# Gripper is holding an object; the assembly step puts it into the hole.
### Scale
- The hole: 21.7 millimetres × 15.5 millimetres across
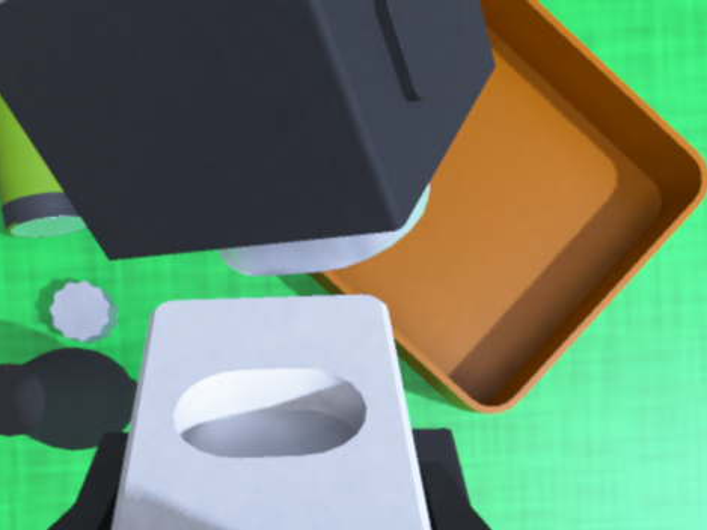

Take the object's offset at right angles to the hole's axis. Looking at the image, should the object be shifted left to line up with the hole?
Yes
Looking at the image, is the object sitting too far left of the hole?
No
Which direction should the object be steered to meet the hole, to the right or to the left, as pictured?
It should be steered to the left.
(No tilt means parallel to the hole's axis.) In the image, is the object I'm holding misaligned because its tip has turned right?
Yes
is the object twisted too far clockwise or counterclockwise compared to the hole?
clockwise
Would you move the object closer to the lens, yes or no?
No
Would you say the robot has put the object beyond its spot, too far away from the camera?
No
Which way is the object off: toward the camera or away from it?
Toward the camera, 1.2 mm.
